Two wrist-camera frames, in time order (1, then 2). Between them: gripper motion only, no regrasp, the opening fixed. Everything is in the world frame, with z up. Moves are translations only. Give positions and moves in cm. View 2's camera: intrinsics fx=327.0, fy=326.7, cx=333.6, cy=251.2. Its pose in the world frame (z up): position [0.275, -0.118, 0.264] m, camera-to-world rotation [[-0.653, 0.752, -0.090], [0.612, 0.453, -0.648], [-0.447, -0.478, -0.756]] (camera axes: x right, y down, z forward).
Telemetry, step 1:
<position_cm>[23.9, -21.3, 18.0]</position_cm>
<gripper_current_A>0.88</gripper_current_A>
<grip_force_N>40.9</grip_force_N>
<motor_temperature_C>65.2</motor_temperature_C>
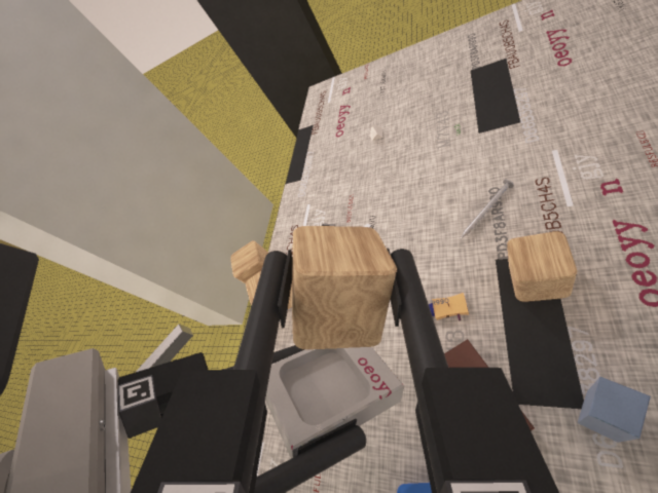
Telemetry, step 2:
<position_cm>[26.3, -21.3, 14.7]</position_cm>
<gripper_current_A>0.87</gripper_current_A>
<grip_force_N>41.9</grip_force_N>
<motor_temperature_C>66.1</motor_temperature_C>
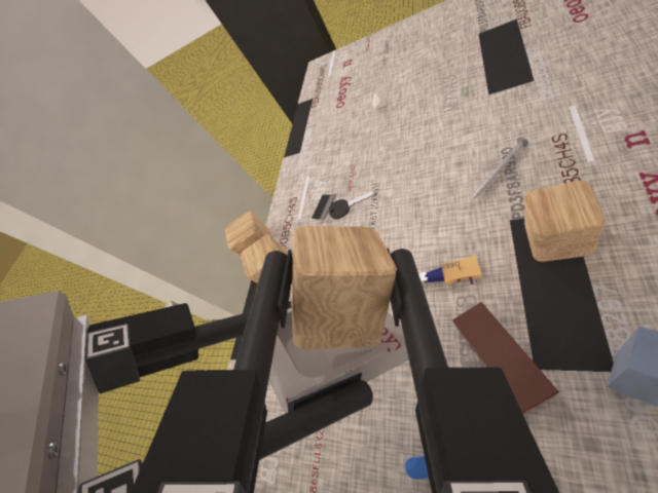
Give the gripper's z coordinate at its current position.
14.7
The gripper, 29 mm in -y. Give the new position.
[26.3, -24.2, 14.7]
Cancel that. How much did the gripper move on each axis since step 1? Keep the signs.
[2.4, 0.0, -3.3]
